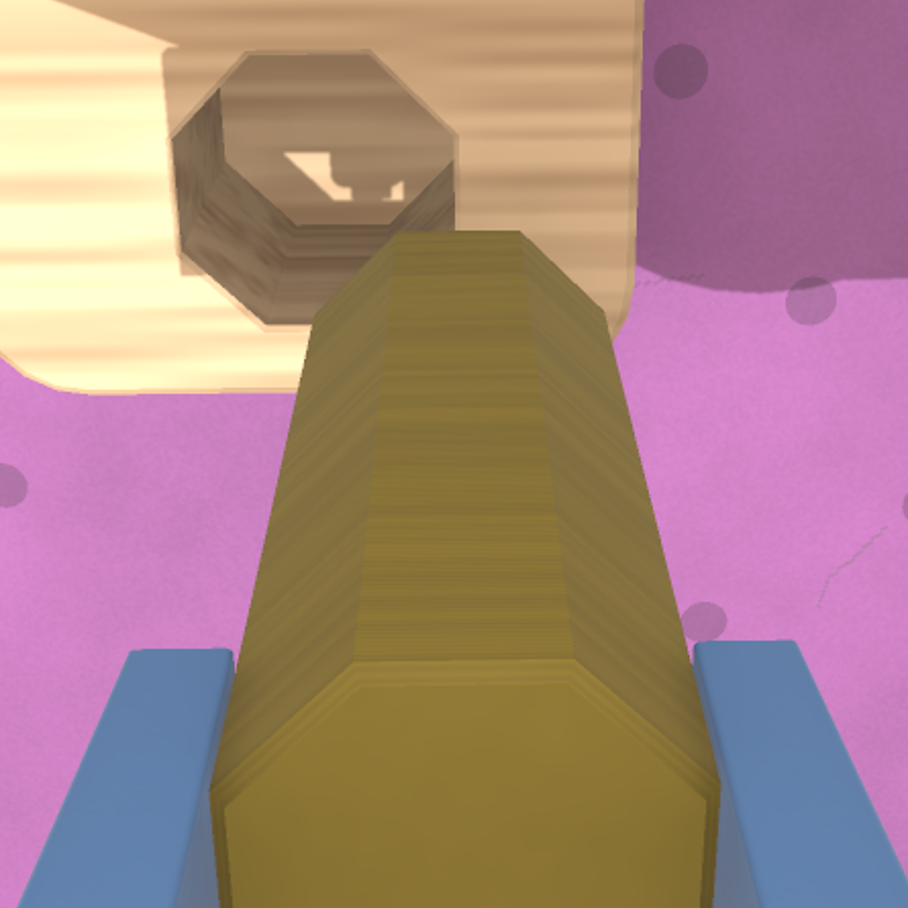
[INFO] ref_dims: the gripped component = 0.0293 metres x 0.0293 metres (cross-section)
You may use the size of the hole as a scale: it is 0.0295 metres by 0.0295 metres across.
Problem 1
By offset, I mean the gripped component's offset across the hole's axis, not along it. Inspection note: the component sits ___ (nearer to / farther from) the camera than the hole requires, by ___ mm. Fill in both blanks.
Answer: Farther from, 12.3 mm
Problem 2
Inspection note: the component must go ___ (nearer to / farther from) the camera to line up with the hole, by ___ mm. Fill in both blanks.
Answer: Nearer to, 12.3 mm
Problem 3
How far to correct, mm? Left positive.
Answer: 16.9 mm
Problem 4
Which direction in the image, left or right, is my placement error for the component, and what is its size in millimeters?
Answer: Right, 16.9 mm
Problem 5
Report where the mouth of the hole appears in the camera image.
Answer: [315, 196]
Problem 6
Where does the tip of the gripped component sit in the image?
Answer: [460, 364]
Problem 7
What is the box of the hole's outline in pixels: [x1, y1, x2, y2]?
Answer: [172, 55, 455, 327]
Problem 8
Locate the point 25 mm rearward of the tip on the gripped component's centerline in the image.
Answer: [461, 469]
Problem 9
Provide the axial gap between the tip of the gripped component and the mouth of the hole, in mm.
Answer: 12.4
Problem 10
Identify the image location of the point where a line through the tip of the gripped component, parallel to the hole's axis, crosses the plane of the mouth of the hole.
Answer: [459, 323]
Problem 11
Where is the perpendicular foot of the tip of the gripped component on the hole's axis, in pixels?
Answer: [305, 230]
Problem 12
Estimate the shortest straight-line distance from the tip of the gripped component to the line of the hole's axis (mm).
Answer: 21.0
